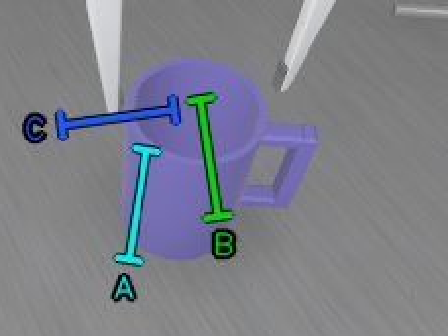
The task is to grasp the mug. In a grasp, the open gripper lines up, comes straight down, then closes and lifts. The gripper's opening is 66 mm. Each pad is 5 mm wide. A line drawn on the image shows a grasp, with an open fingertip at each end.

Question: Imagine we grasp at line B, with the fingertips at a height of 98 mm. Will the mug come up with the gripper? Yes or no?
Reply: No
